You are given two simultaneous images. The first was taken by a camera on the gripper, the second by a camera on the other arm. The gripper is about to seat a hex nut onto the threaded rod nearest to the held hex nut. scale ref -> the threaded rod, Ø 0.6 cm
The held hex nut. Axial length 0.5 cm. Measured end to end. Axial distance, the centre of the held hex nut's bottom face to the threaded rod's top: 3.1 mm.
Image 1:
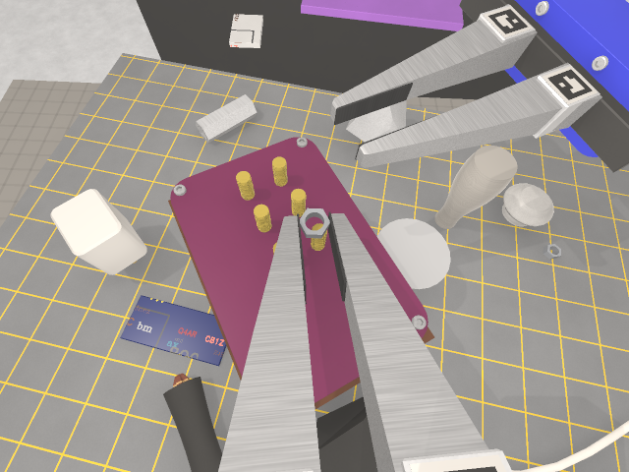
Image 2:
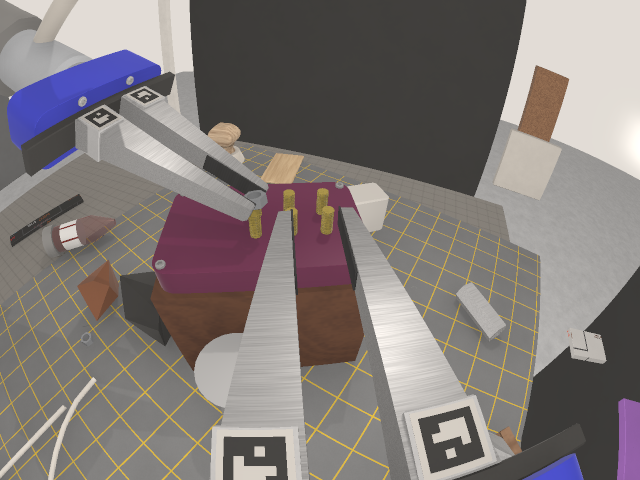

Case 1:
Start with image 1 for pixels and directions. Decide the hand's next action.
Tilt the hex nut's back end 10° further from the camera, pivoting on its lower end. Move the hex nut 2 mm to the right. Then guide it straight on.
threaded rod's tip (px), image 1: [319, 230]
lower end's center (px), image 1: [314, 225]
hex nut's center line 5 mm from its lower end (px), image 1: [314, 221]
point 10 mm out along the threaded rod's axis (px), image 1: [321, 217]
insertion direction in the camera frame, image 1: [-0.03, 0.41, 0.91]
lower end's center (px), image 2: [256, 204]
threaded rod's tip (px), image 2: [254, 212]
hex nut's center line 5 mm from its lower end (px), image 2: [254, 195]
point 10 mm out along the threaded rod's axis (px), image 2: [252, 194]
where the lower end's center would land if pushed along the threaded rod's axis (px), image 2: [256, 210]
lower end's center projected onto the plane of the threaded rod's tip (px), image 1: [314, 229]
